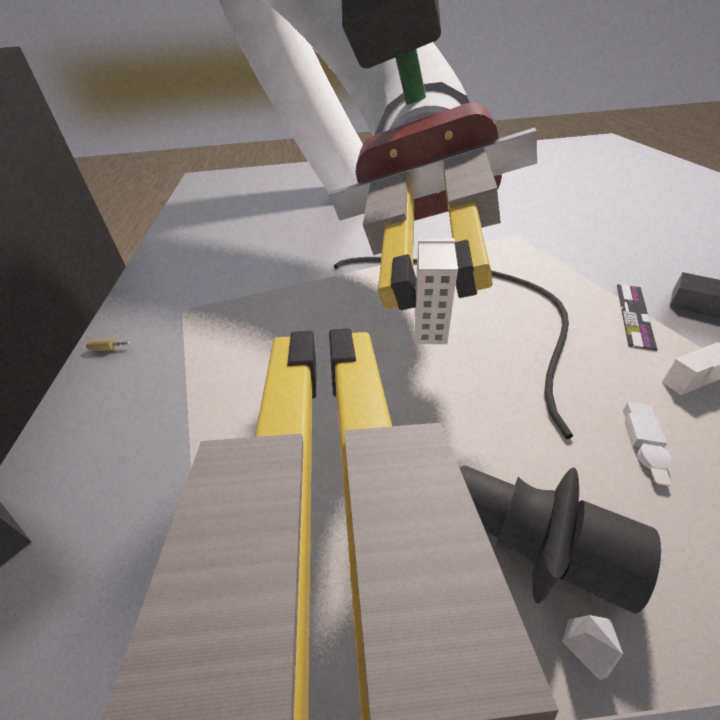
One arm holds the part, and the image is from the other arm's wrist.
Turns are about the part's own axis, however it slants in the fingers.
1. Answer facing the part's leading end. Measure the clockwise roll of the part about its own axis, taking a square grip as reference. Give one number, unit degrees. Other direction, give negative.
16
